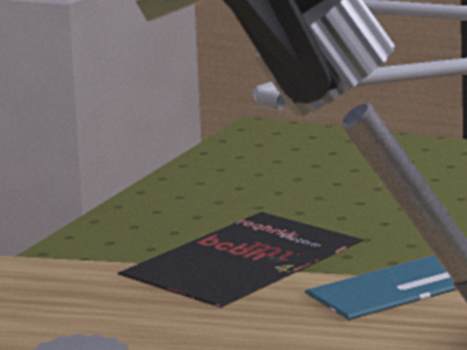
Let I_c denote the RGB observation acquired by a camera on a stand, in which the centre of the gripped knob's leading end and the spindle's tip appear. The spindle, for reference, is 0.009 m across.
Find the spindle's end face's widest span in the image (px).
30 px
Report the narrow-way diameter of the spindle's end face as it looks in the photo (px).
12 px
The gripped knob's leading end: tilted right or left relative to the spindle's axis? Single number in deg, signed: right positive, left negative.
0
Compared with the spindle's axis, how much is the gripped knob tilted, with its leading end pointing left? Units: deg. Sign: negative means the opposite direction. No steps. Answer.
0
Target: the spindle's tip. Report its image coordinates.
(355, 113)
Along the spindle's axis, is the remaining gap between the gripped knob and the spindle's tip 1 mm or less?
No
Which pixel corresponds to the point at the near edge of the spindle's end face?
(358, 118)
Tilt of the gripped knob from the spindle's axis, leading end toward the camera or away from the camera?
Toward
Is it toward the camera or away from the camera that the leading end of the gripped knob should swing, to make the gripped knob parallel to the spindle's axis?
Away
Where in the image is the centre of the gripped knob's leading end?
(345, 80)
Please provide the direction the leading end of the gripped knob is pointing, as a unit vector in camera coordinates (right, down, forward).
[0.58, 0.81, 0.07]
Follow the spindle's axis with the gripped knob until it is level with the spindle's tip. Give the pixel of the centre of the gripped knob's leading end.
(386, 138)
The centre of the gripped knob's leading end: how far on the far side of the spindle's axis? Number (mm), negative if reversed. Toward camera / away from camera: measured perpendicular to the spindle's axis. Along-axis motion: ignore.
-23.2
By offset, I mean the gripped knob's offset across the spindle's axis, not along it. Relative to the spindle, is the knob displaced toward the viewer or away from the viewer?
Toward the viewer
